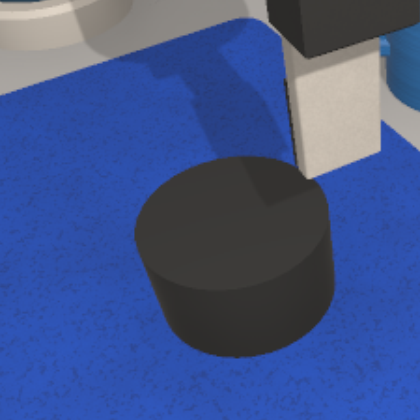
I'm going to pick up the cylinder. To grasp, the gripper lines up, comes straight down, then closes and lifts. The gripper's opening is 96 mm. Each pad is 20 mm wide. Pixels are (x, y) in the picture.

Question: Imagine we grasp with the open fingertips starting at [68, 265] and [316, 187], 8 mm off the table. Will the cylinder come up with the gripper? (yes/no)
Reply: no
